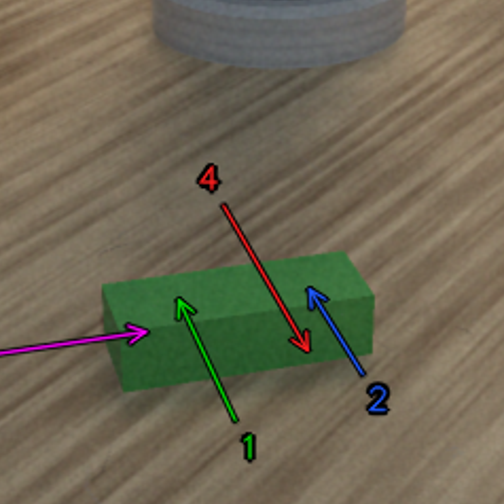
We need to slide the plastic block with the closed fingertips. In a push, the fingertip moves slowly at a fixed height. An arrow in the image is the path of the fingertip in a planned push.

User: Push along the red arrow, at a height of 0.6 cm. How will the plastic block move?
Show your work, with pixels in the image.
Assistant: The push goes from (223, 205) to (307, 350).
In the image, it goes mostly down.
The center of mass is at (237, 319). Projected to the push's height, it's at (237, 324).
The push's line passes right of the center of mass.
Pushing down, right of the center of mass, turns it clockwise.
Answer: It slides, and turns clockwise by about 55° (seen from above).
